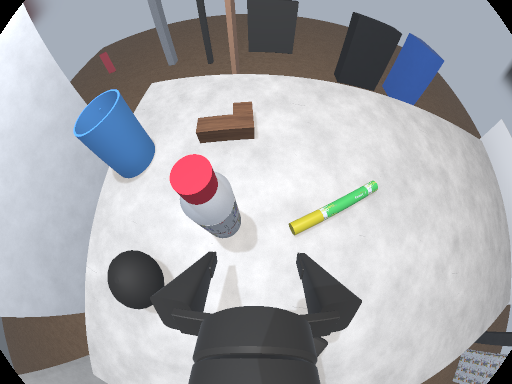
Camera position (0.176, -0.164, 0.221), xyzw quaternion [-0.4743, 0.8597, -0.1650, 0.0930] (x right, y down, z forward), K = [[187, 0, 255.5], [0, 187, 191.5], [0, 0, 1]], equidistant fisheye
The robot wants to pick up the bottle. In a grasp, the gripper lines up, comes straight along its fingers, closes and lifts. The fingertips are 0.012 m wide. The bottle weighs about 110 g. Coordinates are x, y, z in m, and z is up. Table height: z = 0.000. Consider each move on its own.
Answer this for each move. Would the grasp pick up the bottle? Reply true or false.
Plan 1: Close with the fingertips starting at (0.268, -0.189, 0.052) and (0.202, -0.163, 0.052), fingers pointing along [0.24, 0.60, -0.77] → false
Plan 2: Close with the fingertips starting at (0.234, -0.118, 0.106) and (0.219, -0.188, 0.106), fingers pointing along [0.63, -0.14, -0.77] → false
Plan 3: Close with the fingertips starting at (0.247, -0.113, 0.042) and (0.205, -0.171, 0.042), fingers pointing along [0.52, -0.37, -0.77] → false
